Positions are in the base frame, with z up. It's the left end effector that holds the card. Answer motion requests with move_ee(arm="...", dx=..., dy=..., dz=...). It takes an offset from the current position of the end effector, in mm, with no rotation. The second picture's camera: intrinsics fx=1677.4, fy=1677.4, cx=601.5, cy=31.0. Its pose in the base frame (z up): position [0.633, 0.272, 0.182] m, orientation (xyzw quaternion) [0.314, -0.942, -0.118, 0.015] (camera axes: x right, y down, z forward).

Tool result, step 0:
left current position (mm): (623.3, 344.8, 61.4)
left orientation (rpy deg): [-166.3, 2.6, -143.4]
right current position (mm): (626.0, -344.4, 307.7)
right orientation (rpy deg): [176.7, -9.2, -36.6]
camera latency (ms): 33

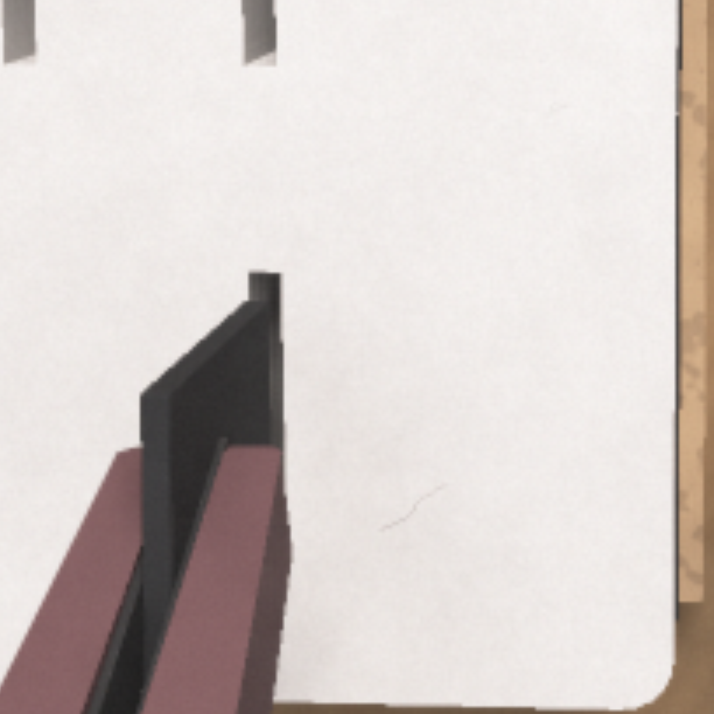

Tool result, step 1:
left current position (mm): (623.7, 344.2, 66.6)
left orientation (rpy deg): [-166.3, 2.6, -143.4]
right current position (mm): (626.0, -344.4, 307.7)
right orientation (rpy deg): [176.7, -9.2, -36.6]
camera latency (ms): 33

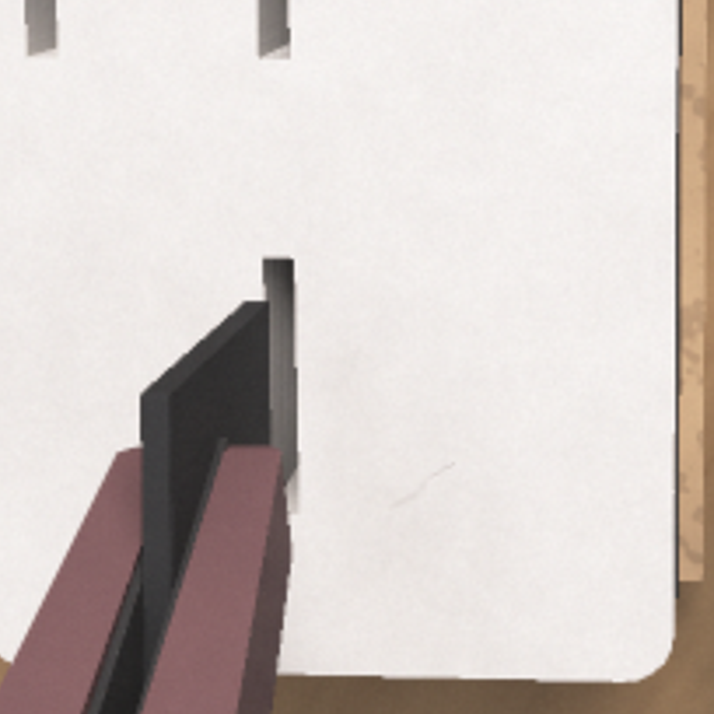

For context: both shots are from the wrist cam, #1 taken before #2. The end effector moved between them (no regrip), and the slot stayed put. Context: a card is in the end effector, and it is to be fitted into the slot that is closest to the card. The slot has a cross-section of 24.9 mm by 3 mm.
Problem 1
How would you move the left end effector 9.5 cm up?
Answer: move_ee(arm="left", dx=0.0, dy=0.0, dz=95.0)
